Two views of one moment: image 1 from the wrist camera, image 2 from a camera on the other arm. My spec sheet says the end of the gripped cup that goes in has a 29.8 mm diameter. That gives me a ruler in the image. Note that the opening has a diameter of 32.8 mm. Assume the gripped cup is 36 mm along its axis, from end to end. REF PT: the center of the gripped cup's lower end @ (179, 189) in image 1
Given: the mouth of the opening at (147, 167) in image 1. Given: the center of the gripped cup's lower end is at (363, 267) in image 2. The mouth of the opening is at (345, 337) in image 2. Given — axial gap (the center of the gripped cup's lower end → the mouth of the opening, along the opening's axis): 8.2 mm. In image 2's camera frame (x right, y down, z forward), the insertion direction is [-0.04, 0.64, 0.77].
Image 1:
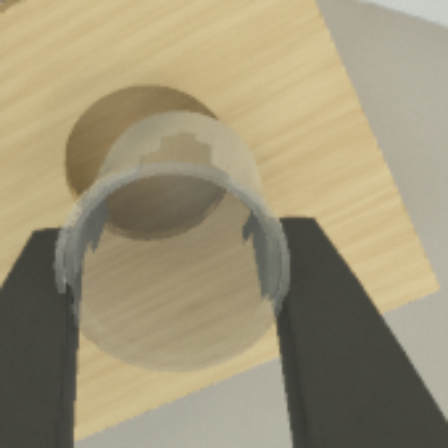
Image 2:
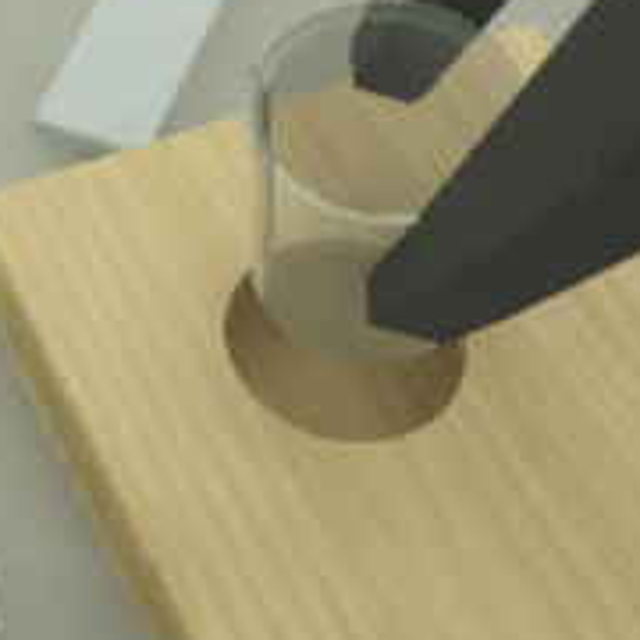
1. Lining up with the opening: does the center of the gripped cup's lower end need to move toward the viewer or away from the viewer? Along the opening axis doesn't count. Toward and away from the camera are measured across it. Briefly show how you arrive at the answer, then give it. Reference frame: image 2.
Image 2: leading end at (363, 267), opening at (345, 337)
Image 1: leading end at (179, 189), opening at (147, 167)
Let g be the gap along the axis, d the offset away from image 2's camera, and s the offset to the right in image 2
s ≈ -0.2 mm
In image 2 it looks 9.6 mm out along the axis: 0.58 g + 0.82 d = 9.6
In image 1 it looks 5.9 mm across the axis (right is positive): 0.98 d - 0.2 s = 5.9
Solving: g = 8.1 mm, d = 6.0 mm
Answer: Toward
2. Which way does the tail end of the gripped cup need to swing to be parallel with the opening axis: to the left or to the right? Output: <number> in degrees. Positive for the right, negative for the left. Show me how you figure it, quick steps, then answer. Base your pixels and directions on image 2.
Leading end at (363, 267)
30 mm back along its center line: (381, 134)
If it were straight, that would be at (403, 124)
The difference has a component of 18.8 px to the left
At about 8.31 px/mm, that's 18.8 / 8.31 = 2.3 mm
Its tail end leans asin(2.3 / 30) = 4° that way, so its leading end points to the right
Answer: +4
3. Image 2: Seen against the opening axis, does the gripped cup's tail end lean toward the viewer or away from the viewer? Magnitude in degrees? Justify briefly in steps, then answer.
Leading end at (363, 267)
30 mm back along its center line: (381, 134)
If it were straight, that would be at (403, 124)
The difference has a component of 15.0 px toward the viewer
At about 6.18 px/mm, that's 15.0 / 6.18 = 2.4 mm
Its tail end leans asin(2.4 / 30) = 5° that way, so its leading end points away from the viewer
Answer: Toward, 5°
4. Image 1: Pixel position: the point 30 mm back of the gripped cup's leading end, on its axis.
(172, 256)
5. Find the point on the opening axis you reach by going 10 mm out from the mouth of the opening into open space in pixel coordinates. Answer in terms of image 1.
(147, 188)
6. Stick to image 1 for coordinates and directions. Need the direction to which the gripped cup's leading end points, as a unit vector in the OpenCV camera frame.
[0.09, -0.45, 0.89]
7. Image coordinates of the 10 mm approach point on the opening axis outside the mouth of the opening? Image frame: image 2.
(357, 294)
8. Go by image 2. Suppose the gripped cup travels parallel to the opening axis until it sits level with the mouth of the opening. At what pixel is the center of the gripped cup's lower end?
(353, 301)
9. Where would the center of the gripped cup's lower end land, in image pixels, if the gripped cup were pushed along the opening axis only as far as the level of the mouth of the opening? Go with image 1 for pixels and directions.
(178, 172)
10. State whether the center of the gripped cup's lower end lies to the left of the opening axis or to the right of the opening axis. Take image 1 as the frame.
Right
